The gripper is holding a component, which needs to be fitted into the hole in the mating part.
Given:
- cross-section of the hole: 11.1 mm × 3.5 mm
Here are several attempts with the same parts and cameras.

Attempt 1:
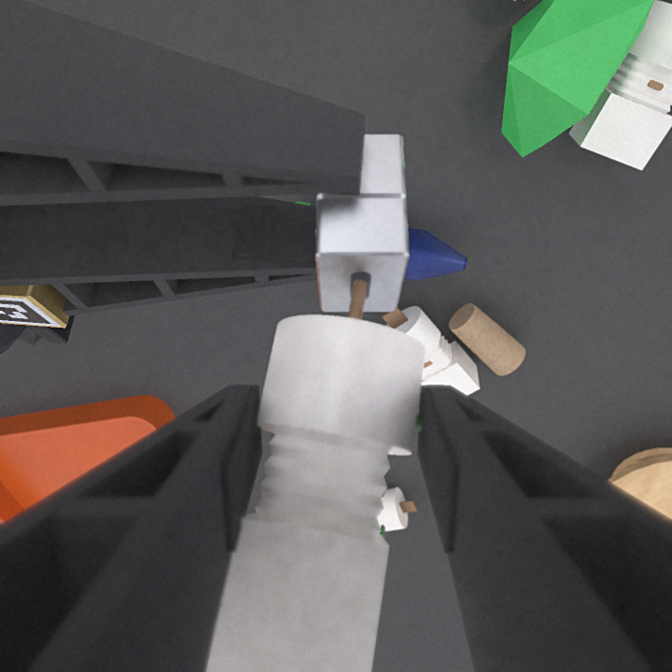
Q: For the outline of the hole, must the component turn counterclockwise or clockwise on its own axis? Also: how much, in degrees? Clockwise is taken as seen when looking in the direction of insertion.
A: 0 deg
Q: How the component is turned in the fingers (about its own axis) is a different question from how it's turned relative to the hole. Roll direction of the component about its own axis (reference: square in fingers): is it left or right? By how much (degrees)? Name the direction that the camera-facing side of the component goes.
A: 0 deg
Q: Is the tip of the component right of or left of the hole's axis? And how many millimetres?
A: 0 mm
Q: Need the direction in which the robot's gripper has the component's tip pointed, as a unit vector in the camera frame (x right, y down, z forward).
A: [0.18, -0.95, 0.27]

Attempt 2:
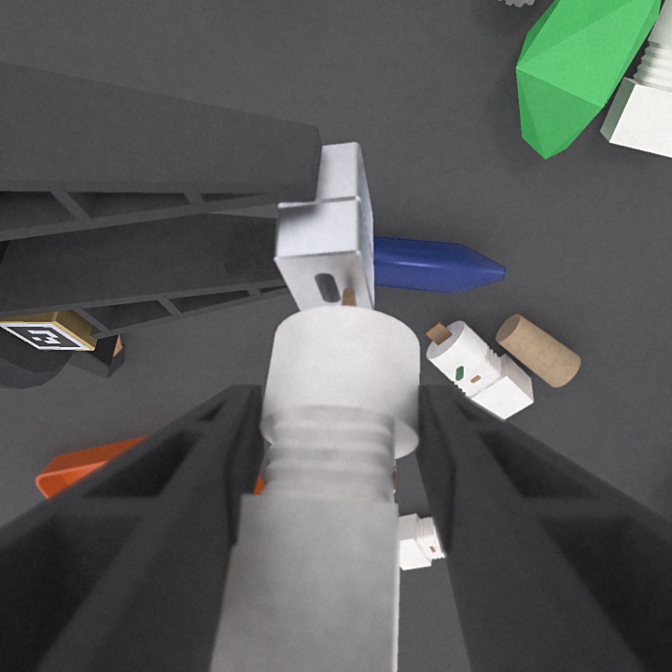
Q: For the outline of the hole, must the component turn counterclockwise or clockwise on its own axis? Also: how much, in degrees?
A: counterclockwise, 3 deg
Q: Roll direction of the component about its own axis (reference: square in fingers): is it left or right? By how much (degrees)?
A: left, 6 deg
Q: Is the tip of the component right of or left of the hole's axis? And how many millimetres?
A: right, 4 mm
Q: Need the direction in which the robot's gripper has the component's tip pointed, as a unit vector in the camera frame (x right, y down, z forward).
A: [0.09, -0.85, 0.51]

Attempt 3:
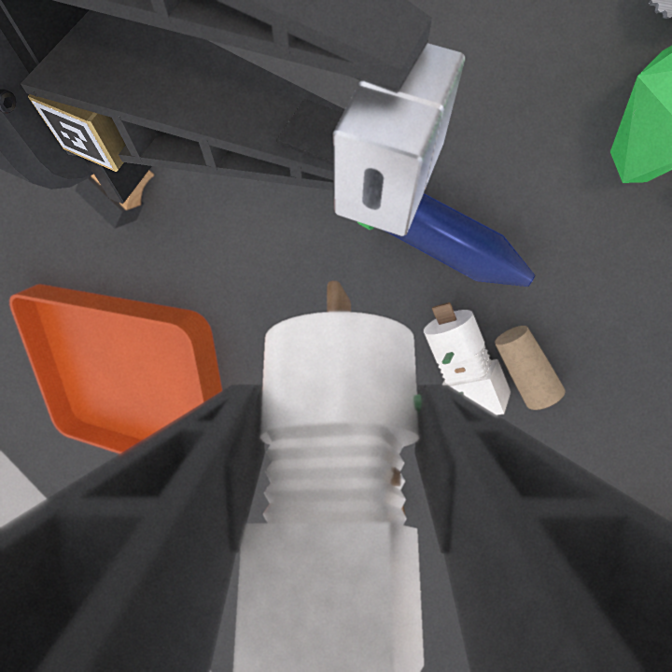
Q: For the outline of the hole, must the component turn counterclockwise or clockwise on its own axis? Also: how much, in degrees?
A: clockwise, 15 deg
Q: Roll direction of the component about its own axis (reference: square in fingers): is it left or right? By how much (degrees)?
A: left, 15 deg
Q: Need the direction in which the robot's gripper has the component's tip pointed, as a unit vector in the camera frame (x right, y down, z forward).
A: [0.00, -0.93, 0.36]

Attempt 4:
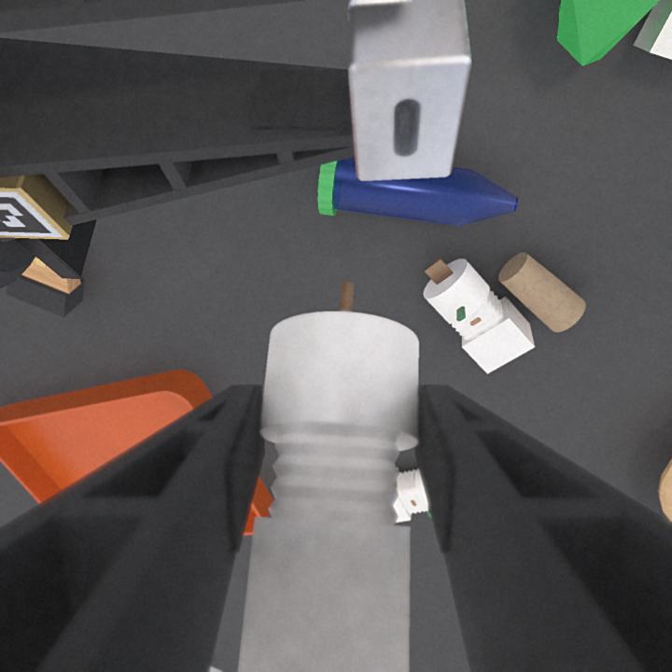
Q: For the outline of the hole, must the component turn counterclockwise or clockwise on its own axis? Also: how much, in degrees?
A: counterclockwise, 4 deg
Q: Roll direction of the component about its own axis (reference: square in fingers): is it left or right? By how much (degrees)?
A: 0 deg
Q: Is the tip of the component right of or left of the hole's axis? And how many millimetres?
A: left, 10 mm
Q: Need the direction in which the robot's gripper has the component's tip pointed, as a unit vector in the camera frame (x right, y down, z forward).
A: [0.06, -0.93, 0.37]

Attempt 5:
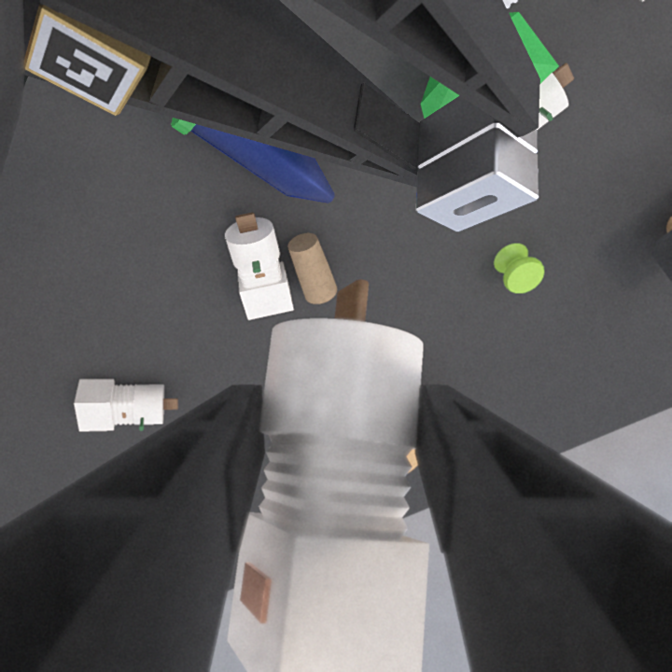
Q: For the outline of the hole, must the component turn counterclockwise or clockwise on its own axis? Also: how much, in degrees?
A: clockwise, 13 deg
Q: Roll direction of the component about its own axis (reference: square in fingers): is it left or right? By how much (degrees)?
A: right, 24 deg
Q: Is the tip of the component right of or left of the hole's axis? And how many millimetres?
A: left, 22 mm
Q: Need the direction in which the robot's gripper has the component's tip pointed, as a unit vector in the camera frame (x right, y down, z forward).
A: [0.10, -0.97, 0.23]

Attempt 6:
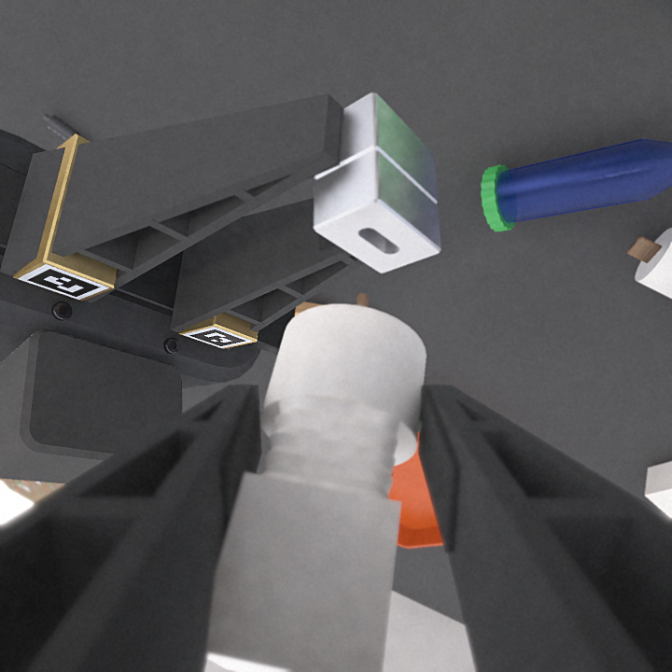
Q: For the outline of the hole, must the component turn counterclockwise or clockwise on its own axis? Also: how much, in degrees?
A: counterclockwise, 39 deg
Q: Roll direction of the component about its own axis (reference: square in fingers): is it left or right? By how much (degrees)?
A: right, 2 deg
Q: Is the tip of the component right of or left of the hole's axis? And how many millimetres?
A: left, 4 mm
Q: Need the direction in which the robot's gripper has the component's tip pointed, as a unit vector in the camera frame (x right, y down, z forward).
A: [0.18, -0.80, 0.57]
